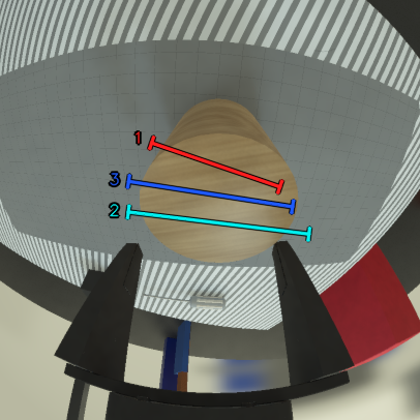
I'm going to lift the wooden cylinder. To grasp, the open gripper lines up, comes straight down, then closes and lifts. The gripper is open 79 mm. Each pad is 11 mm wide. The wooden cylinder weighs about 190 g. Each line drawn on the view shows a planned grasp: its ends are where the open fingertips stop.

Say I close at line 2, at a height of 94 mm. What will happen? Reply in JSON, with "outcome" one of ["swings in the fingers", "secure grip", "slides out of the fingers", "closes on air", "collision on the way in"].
{"outcome": "closes on air"}
